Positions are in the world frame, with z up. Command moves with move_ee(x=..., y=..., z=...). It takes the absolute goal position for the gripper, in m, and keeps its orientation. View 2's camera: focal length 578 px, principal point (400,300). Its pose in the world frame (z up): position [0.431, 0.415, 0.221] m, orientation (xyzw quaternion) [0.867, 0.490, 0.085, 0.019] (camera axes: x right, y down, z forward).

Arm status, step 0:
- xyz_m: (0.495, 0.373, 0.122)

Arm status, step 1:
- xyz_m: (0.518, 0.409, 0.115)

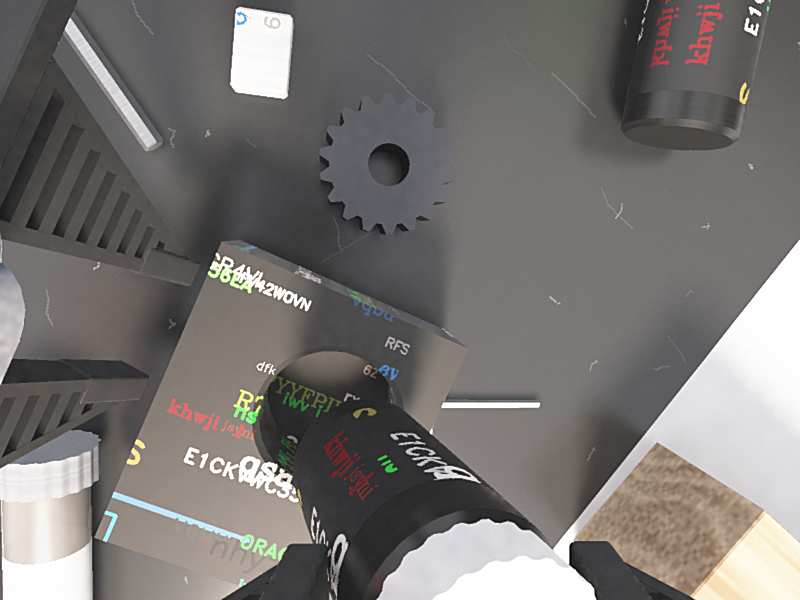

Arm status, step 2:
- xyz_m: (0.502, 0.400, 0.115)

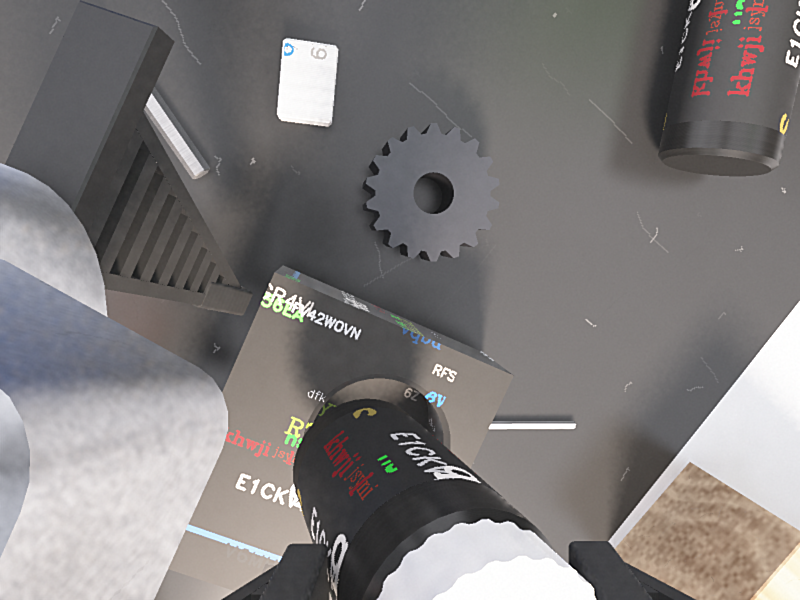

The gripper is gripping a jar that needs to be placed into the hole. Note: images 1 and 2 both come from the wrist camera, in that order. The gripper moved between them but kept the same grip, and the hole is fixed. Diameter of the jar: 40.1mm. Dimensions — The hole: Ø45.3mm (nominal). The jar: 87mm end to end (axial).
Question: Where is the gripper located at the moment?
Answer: (0.502, 0.400, 0.115)
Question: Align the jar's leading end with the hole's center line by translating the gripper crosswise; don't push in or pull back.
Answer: move_ee(x=0.508, y=0.404, z=0.115)
